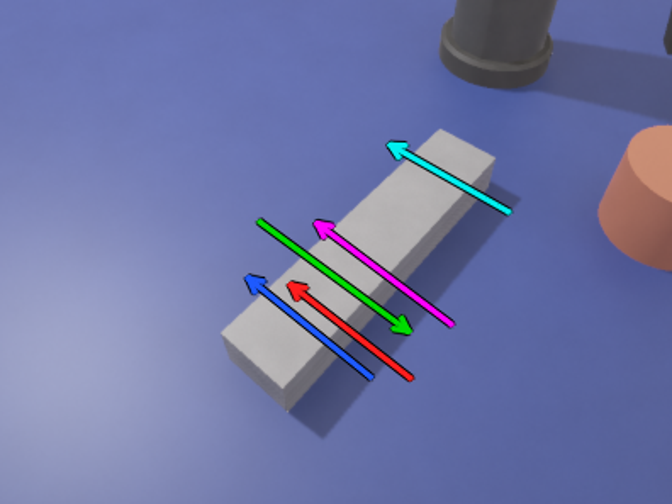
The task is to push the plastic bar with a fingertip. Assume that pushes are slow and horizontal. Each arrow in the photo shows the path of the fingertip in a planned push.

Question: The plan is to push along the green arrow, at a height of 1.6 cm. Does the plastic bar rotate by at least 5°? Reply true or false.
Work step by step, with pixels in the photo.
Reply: The push goes from (259, 221) to (408, 331).
In the photo, it goes mostly right.
The center of mass is at (375, 248).
The push's line passes below the center of mass.
Pushing right, below the center of mass, turns it counterclockwise.
Answer: true
